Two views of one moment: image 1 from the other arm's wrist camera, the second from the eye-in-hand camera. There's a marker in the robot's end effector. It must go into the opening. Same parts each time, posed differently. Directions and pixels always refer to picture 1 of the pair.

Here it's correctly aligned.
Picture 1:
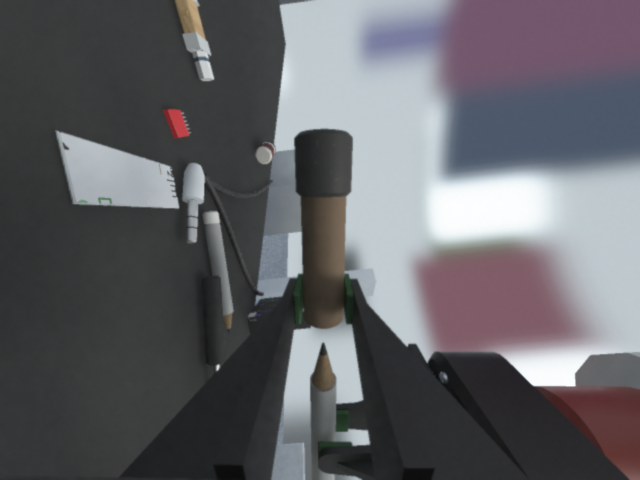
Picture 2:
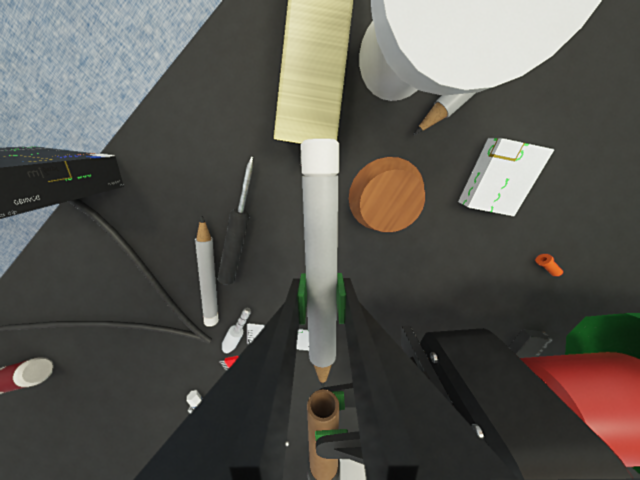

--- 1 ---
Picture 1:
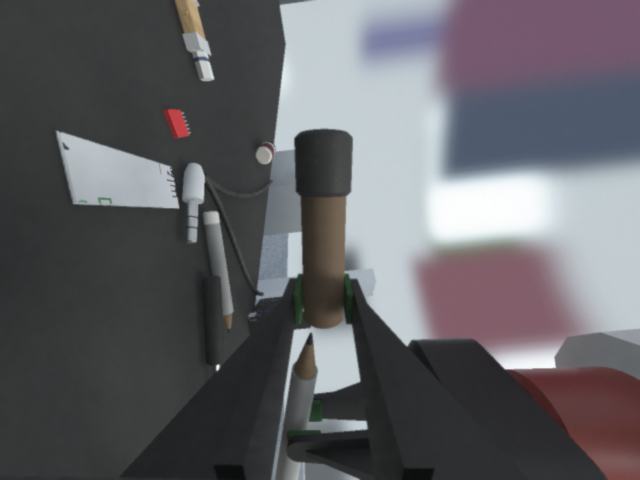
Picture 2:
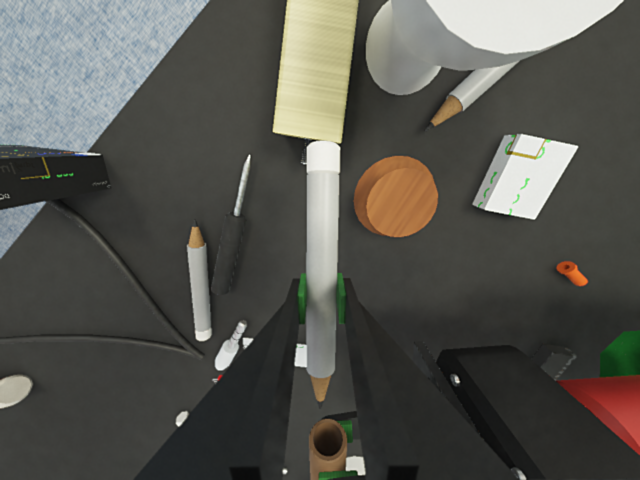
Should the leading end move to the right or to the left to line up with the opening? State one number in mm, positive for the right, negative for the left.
+4.9

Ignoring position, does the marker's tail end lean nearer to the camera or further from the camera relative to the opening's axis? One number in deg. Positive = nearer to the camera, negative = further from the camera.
+1

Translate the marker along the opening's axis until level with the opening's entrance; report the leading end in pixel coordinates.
(310, 312)

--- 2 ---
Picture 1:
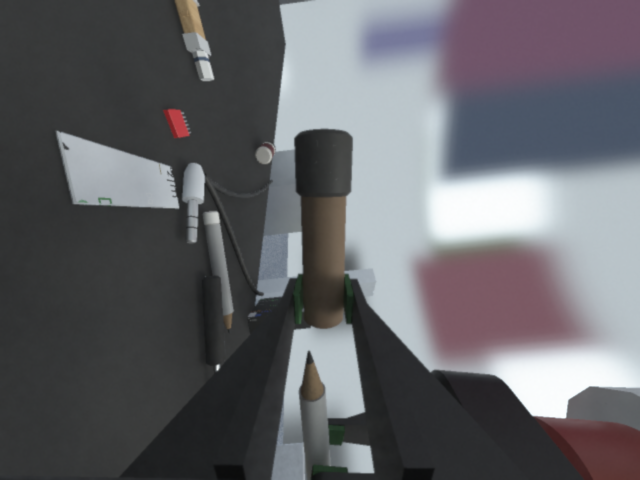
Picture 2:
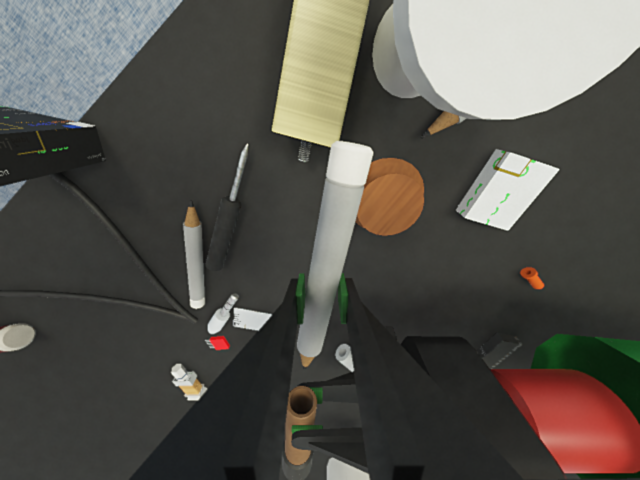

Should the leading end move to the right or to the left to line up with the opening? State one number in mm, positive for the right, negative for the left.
+5.8

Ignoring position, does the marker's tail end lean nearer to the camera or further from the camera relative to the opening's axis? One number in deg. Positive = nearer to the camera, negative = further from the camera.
+5

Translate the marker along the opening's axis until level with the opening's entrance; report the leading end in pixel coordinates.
(308, 316)

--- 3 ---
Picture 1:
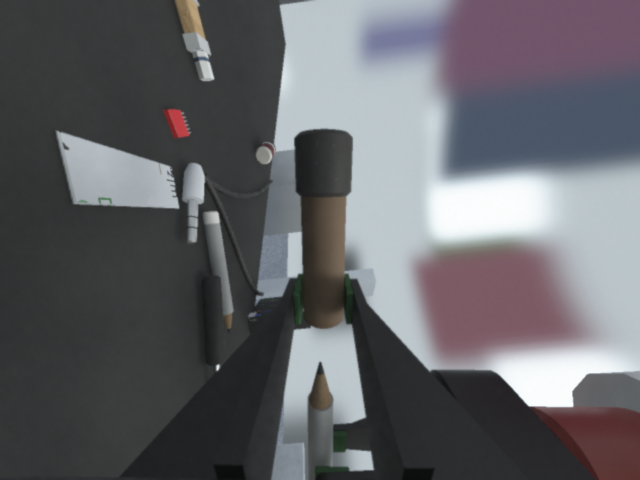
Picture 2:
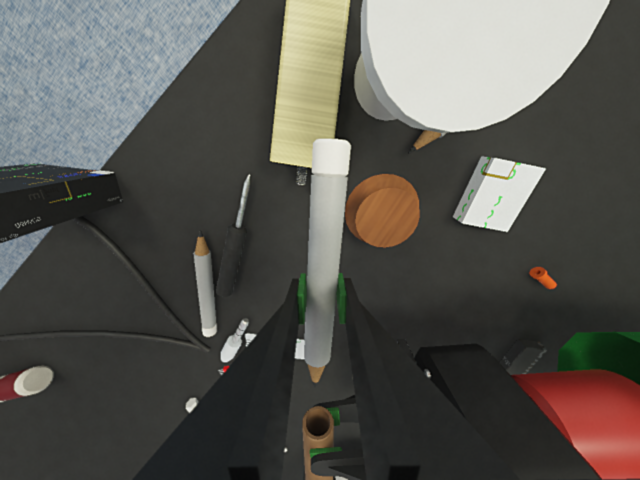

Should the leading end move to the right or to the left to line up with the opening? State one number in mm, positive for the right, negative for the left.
+1.2

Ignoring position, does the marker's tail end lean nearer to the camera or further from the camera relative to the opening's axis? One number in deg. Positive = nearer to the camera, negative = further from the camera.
+4

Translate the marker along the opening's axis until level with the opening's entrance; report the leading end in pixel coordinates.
(320, 315)

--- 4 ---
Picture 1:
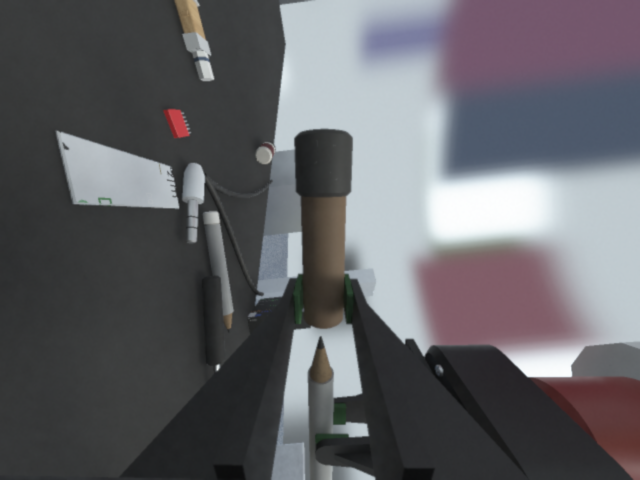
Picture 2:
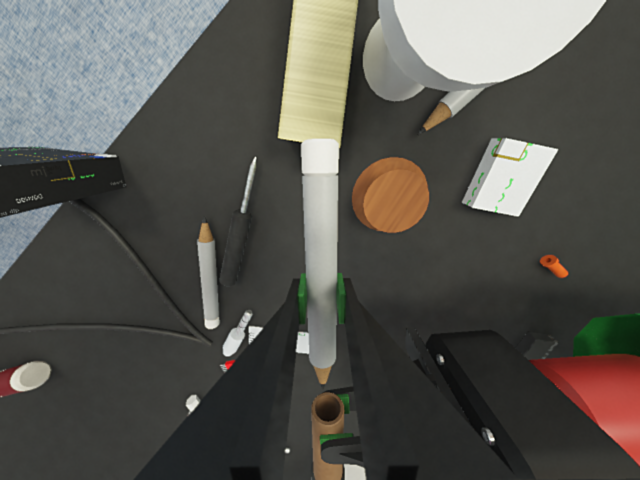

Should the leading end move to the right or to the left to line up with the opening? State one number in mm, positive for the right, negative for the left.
+1.1

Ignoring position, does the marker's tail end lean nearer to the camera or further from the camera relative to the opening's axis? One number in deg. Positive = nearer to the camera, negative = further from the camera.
0

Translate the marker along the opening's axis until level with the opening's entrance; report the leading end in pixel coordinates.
(320, 313)

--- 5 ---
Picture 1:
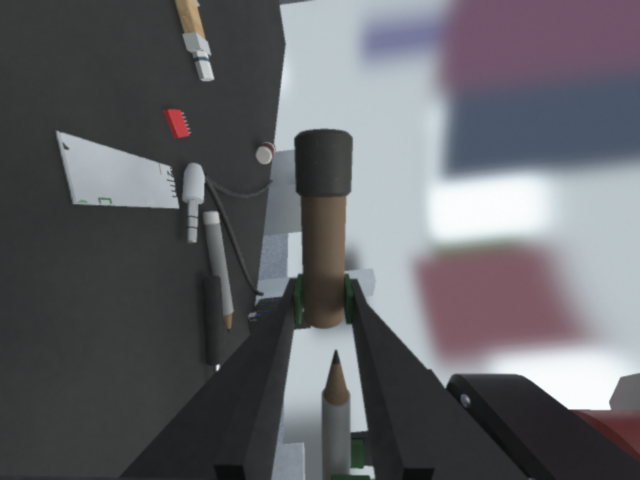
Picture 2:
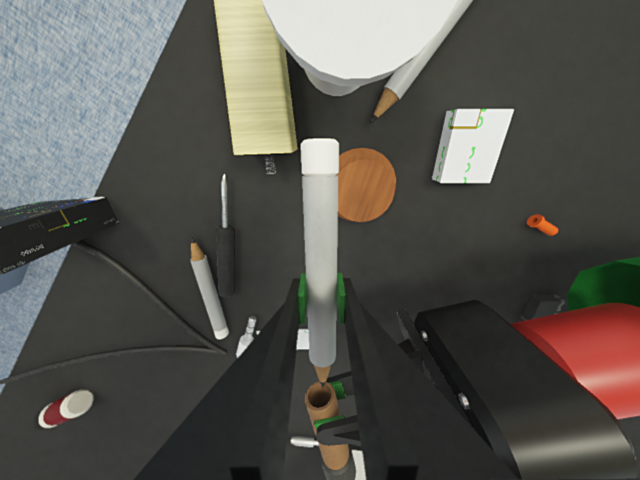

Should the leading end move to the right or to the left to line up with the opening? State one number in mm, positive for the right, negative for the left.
-4.9

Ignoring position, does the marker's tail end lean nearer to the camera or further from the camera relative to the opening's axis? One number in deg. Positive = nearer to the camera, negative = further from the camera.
+10

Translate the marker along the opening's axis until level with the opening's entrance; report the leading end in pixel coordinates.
(336, 323)
